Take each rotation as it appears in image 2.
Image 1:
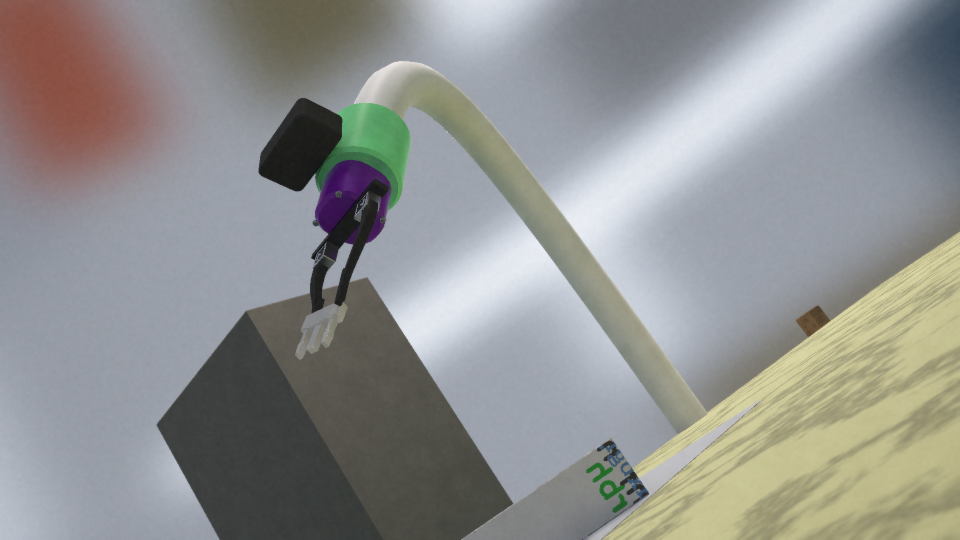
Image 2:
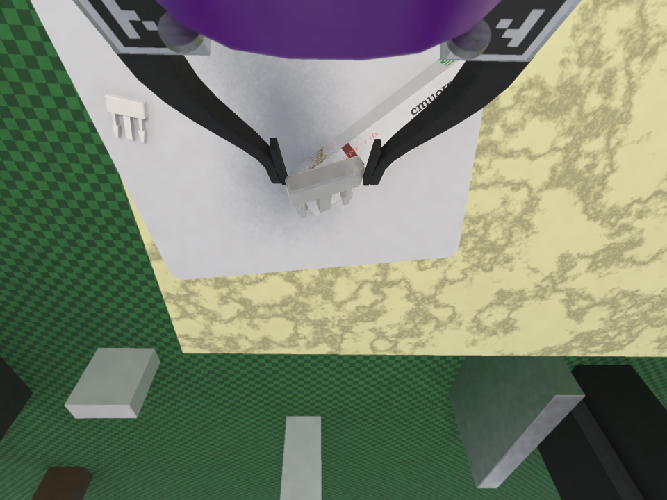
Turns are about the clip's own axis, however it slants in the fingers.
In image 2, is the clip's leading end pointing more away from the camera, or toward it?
Away

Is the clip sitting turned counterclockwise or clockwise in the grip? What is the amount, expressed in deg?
19 deg counterclockwise

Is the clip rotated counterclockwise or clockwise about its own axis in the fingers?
Counterclockwise
